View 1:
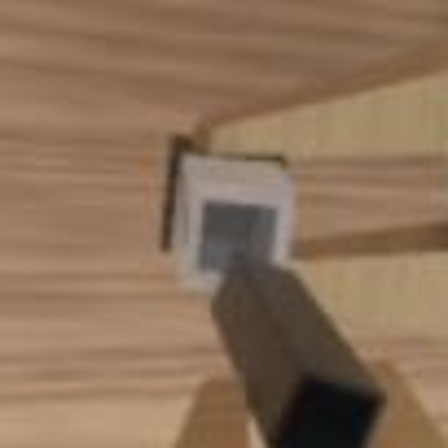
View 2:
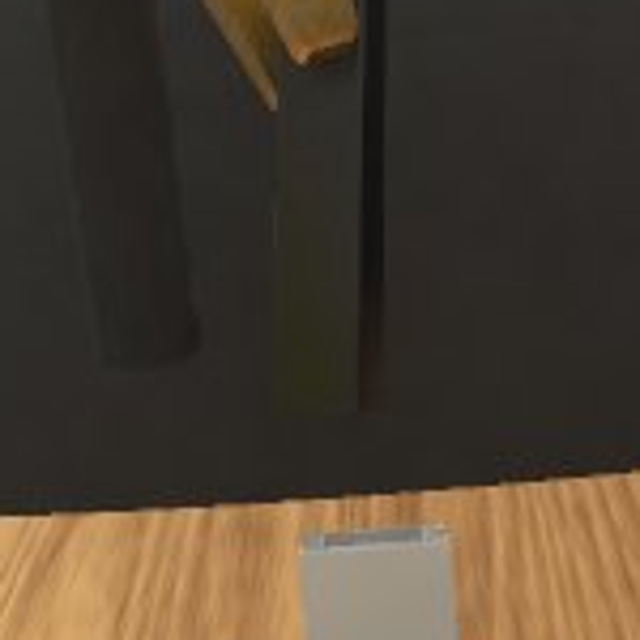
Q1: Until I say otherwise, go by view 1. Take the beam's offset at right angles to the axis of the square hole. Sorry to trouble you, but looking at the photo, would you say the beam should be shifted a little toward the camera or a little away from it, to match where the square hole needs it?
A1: toward
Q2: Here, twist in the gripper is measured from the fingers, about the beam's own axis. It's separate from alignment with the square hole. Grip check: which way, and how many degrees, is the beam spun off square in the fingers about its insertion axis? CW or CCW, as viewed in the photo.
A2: CW 28°
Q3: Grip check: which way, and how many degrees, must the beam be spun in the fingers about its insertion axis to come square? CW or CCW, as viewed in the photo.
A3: CCW 28°
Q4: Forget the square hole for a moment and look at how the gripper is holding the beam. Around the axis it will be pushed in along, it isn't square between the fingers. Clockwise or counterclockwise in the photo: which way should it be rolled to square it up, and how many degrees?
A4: counterclockwise, 28 degrees
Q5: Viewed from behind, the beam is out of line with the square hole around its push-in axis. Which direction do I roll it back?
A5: Counterclockwise
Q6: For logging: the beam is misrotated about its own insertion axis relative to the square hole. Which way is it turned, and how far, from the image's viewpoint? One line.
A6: clockwise 16 degrees
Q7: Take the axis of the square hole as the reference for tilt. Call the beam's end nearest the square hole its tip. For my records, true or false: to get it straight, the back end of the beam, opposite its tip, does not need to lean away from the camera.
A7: False
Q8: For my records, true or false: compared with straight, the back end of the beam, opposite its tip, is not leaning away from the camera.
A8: True
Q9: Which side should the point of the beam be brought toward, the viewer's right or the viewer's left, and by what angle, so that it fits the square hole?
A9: The viewer's right, 3°
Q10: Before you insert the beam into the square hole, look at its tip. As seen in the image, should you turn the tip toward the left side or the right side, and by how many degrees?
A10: The right side, 3 degrees
